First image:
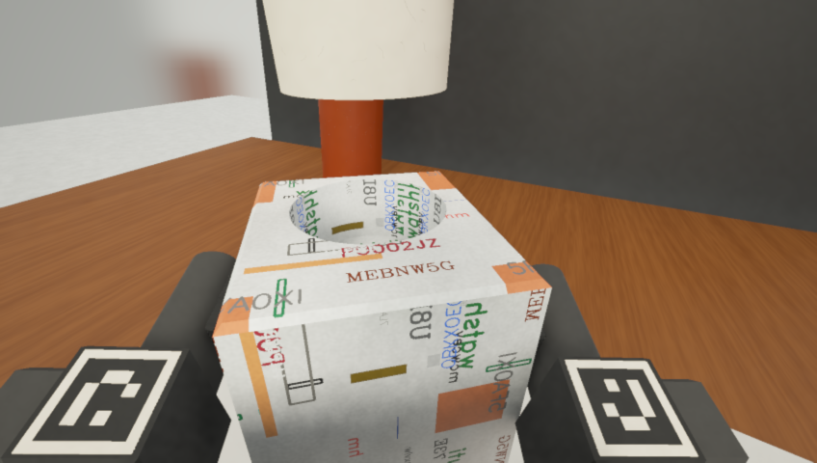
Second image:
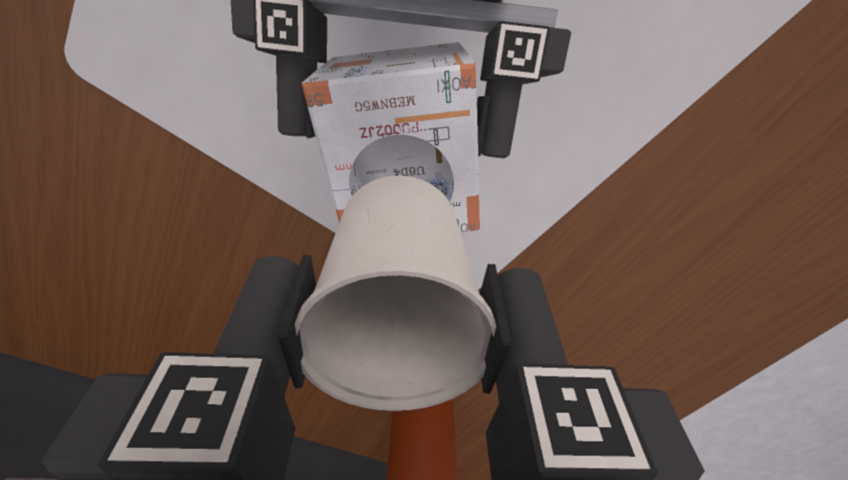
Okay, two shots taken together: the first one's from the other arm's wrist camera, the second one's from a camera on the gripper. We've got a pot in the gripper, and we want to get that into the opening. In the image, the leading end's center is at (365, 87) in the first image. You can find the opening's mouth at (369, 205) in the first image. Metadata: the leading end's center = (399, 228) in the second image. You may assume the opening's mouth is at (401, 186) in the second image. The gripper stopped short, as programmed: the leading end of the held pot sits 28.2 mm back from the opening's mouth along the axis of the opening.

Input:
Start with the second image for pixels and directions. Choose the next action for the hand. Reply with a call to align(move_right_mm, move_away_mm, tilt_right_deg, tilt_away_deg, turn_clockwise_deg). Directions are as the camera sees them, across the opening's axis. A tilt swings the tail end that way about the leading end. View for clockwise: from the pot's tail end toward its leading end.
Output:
align(-0.1, -1.0, -1, 0, 0)

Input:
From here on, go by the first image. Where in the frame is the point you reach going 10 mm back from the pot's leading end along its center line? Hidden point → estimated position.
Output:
(362, 36)

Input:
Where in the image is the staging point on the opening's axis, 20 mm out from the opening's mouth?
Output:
(366, 126)

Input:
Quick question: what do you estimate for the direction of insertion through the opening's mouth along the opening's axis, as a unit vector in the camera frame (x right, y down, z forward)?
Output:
[-0.02, 0.88, 0.47]

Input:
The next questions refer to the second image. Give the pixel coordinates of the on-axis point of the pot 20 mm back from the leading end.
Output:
(398, 266)

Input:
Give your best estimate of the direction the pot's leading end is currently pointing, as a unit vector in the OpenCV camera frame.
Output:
[-0.04, -0.56, 0.83]

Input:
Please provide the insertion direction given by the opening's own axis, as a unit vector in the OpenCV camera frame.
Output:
[-0.02, -0.56, 0.83]

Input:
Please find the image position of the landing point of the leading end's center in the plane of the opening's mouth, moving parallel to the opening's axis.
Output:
(401, 188)

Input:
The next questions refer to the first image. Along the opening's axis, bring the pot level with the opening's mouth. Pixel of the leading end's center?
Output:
(369, 204)

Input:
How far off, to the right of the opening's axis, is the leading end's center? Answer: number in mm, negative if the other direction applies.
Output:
-0.1
